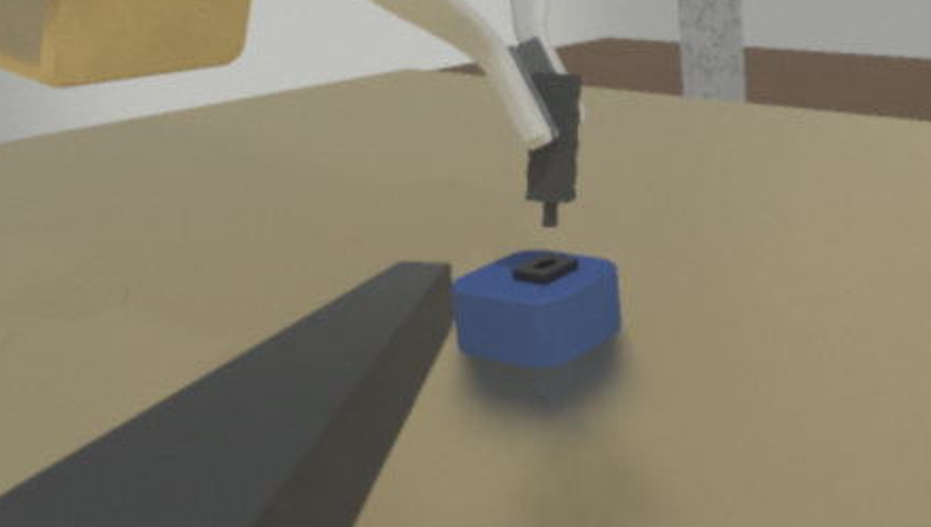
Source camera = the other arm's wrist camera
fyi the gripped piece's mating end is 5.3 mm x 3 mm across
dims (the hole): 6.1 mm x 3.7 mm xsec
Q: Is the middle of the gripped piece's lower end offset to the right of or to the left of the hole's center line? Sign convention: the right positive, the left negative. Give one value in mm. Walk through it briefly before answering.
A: Tip at [549, 226], hole at [545, 264]
Gap along the axis ≈ 8.8 mm
Pushed straight in, it lands at [553, 266]
Its miss has a component of 8.4 px to the right
Scale that way ≈ 4.87 px/mm
Offset = 8.4 / 4.87 = 1.7 mm
=> 1.7

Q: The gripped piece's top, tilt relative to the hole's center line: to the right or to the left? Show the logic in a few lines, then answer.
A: Tip at [549, 226]
30 mm back along its center line: [556, 81]
If it were straight, that would be at [535, 83]
The difference has a component of 21.4 px to the right
At about 5.04 px/mm, that's 21.4 / 5.04 = 4.2 mm
Its top leans asin(4.2 / 30) = 8° that way, so its tip points to the left
=> right

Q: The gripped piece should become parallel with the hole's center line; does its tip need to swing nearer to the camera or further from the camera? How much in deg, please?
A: 8° further
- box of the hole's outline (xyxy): [533, 259, 556, 268]
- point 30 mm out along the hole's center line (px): [530, 124]
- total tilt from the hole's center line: 12°
